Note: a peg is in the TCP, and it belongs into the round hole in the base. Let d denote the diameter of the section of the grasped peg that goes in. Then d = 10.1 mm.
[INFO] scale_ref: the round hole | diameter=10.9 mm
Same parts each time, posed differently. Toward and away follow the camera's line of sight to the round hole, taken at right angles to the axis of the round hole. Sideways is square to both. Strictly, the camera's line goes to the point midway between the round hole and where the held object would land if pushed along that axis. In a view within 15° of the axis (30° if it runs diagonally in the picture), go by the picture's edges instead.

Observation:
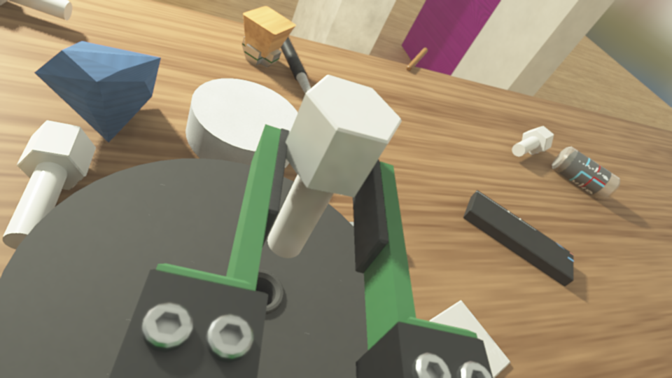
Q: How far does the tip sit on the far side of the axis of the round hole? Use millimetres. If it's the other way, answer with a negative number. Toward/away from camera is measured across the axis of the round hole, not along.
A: 0.0

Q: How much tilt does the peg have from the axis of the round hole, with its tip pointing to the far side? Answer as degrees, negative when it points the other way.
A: 0

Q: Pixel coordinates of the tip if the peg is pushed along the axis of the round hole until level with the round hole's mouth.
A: (260, 289)

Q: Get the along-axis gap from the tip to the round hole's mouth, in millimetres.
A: 26.3 mm

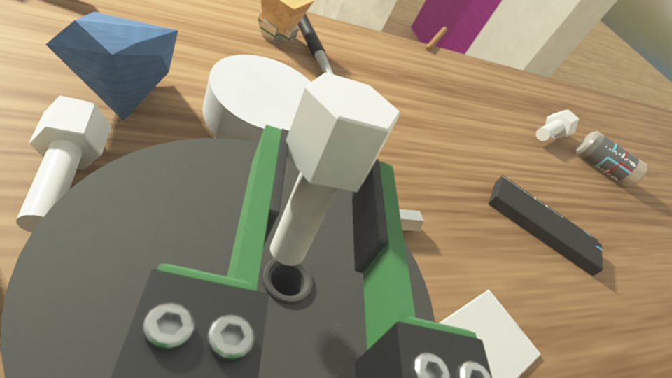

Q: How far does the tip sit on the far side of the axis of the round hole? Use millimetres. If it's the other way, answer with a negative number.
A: -2.2

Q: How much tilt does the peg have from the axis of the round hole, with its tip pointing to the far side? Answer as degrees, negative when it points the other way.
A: -7

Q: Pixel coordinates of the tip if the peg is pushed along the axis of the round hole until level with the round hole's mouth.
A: (273, 275)

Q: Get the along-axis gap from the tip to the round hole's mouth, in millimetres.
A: 14.1 mm
